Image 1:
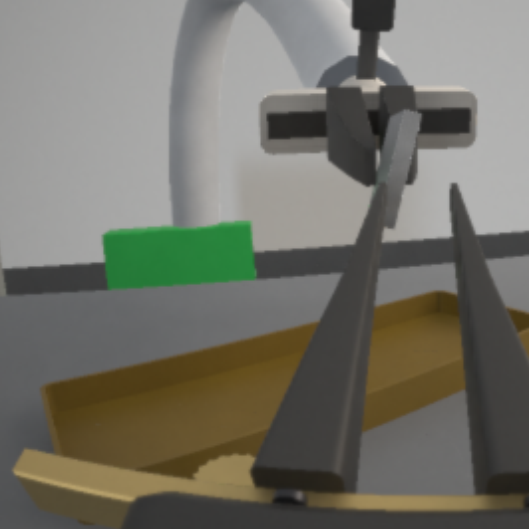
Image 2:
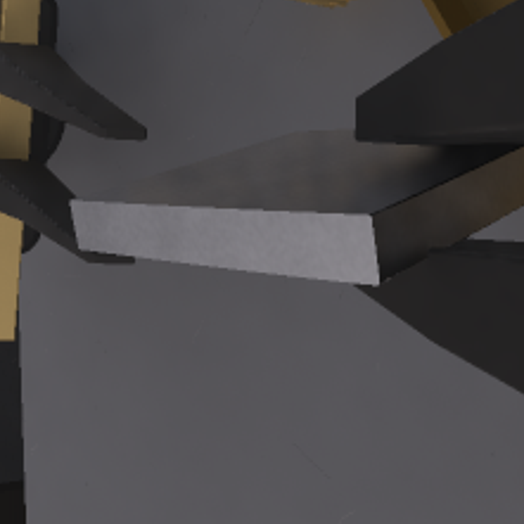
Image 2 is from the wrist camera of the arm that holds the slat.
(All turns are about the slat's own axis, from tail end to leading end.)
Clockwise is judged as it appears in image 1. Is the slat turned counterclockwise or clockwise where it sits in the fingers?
Clockwise

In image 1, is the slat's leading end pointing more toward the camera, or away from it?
Toward

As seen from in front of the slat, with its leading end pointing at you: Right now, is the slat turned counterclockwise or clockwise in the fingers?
Clockwise
